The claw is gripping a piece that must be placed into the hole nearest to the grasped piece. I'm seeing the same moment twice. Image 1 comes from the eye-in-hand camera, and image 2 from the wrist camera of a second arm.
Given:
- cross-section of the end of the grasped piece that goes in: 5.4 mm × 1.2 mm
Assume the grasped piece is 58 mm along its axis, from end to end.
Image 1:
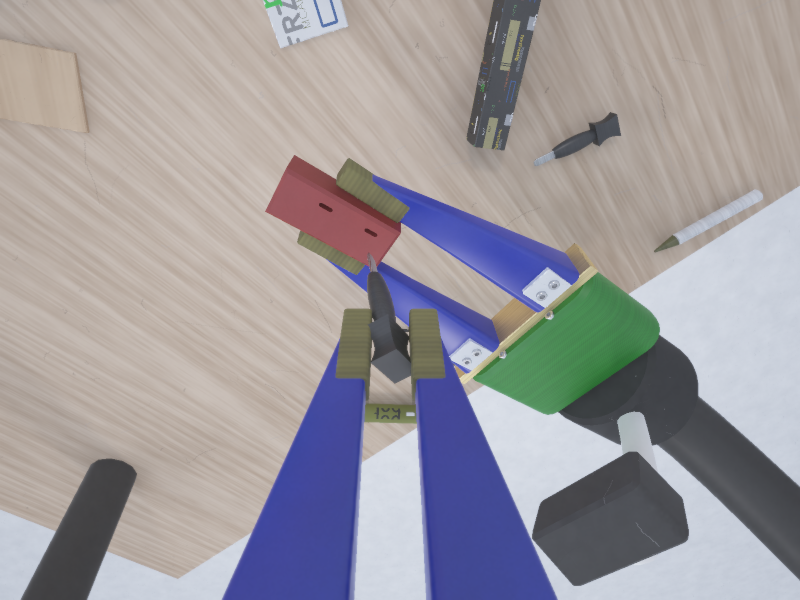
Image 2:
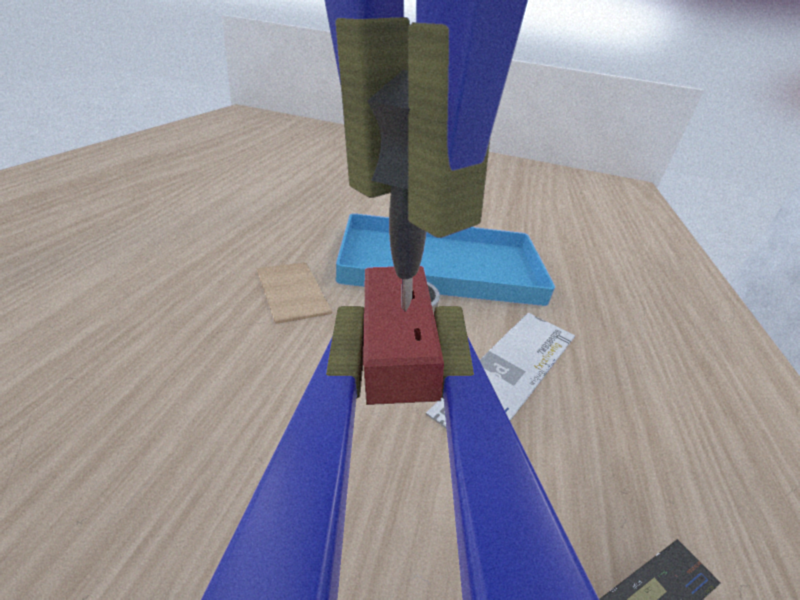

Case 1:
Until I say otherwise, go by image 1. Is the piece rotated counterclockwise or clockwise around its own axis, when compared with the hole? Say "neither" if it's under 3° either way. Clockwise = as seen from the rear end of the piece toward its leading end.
Clockwise
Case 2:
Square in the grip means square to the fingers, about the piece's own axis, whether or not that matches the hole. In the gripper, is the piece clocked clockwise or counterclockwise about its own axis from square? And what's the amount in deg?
Counterclockwise, 30°
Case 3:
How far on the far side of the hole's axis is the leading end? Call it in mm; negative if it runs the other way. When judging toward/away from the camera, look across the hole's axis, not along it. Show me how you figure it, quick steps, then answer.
Image 1: leading end at (370, 255), hole at (370, 232)
Image 2: leading end at (406, 308), hole at (417, 334)
Let g be the gap along the axis, d the offset away from image 1's camera, and s the offset to the right in image 1
s ≈ 0.7 mm
In image 1 it looks 9.1 mm out along the axis: 0.47 g + 0.88 d = 9.1
In image 2 it looks 7.1 mm out along the axis: 0.78 g - 0.33 d - 0.54 s = 7.1
Solving: g = 11.4 mm, d = 4.3 mm
=> 4.3
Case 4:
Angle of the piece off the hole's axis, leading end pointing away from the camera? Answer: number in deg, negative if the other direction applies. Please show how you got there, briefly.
Leading end at (370, 255)
50 mm back along its center line: (391, 347)
If it were straight, that would be at (361, 335)
The difference has a component of 12.0 px away from the camera
At about 2.3 px/mm, that's 12.0 / 2.3 = 5.2 mm
Its rear end leans asin(5.2 / 50) = 6° that way, so its leading end points towards the camera
=> -6
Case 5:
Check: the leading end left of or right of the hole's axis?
Right
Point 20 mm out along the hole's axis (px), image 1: (368, 256)
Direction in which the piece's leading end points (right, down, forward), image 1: [-0.19, -0.69, 0.70]
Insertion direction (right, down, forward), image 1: [0.00, -0.60, 0.80]
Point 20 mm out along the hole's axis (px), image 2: (419, 276)
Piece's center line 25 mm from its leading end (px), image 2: (408, 237)
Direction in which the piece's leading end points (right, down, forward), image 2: [0.00, 0.67, 0.74]
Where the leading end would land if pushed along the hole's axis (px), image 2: (406, 340)
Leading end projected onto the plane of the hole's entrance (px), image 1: (371, 241)
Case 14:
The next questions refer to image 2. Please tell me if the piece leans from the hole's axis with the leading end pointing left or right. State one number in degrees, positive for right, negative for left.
-1
